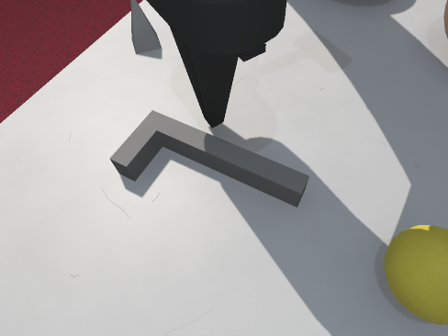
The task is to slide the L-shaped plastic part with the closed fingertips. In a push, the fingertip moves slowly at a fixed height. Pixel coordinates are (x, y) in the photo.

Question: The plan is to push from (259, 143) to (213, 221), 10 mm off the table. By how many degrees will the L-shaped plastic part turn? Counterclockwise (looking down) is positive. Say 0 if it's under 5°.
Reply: -44
